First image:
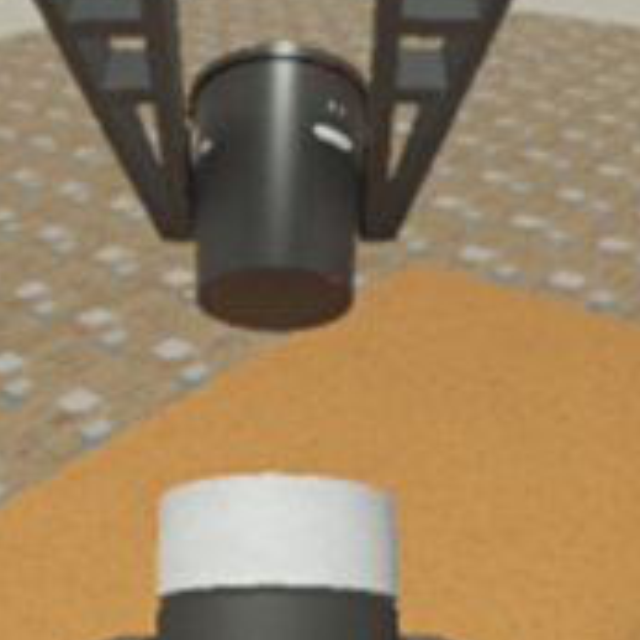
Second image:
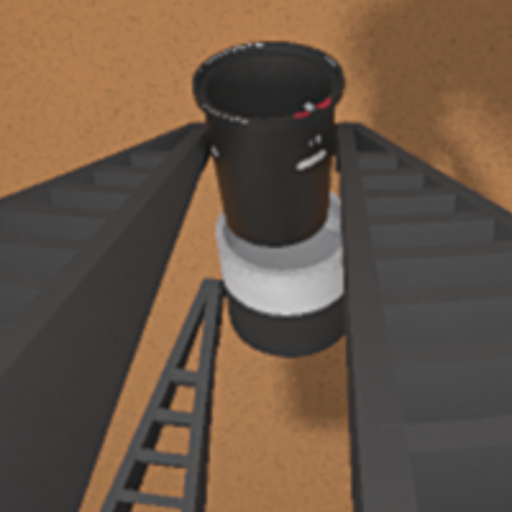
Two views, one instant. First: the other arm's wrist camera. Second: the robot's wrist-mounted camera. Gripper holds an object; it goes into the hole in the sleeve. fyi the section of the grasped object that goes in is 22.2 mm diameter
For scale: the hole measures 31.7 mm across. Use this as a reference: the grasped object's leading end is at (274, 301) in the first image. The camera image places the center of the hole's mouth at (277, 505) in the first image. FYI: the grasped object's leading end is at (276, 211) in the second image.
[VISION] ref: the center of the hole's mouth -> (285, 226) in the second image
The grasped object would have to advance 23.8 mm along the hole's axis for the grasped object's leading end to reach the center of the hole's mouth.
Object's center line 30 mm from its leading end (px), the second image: (269, 94)
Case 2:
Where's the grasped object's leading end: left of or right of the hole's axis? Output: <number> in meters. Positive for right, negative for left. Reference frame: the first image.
-0.0008
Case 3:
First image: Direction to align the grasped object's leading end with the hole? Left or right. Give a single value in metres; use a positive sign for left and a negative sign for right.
-0.0008
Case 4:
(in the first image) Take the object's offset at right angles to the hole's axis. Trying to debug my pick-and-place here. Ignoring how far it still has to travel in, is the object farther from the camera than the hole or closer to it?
Closer
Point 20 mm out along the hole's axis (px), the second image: (281, 165)
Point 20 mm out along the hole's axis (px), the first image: (278, 379)
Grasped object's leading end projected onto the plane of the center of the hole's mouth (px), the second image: (282, 285)
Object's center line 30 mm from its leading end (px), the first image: (279, 120)
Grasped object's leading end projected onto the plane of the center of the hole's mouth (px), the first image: (272, 469)
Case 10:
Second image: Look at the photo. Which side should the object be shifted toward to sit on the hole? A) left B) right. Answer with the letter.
B
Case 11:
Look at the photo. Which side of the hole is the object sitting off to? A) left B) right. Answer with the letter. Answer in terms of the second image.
A
